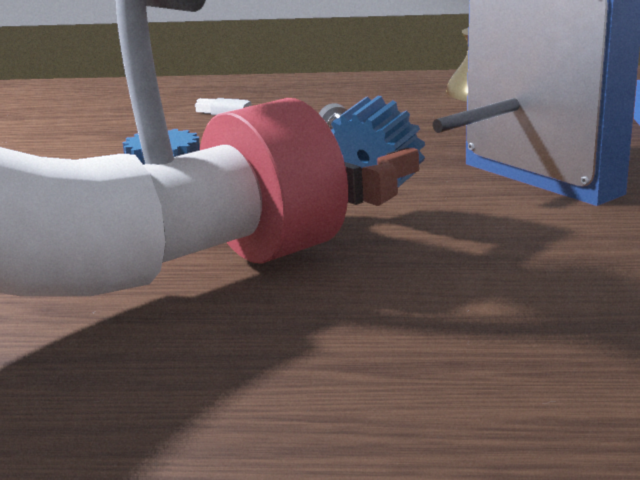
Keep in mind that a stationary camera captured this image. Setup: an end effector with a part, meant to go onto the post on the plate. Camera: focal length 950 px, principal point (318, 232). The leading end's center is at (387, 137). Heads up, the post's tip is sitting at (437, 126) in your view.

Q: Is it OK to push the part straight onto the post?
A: No. Tilt the part's rear end 16.5° toward the top of the picture and 5.5° further from the camera, pivoting on its leading end. Shift the part 1.6 mm toward the bottom of the picture and 3.6 mm nearer to the camera. Then guide it straight on.
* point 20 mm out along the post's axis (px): (412, 133)
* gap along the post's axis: 35.1 mm
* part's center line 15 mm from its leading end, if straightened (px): (367, 142)
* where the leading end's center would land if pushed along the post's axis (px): (432, 124)
